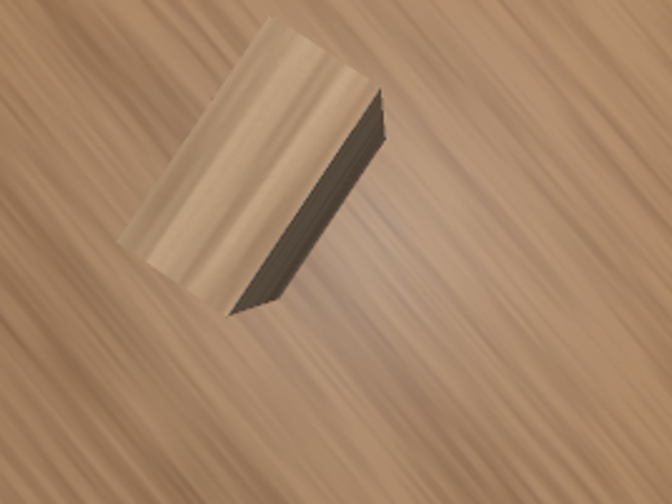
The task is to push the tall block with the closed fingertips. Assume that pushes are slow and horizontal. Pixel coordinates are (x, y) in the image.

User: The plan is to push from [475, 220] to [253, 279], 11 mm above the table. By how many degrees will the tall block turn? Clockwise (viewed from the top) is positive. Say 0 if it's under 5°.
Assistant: 28
